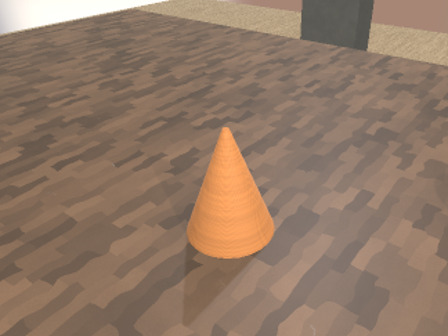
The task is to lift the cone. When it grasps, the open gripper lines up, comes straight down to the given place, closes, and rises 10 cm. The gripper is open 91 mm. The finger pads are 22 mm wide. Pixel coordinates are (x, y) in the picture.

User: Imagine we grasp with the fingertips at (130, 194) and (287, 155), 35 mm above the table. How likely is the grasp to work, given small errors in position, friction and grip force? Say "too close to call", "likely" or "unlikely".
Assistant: likely
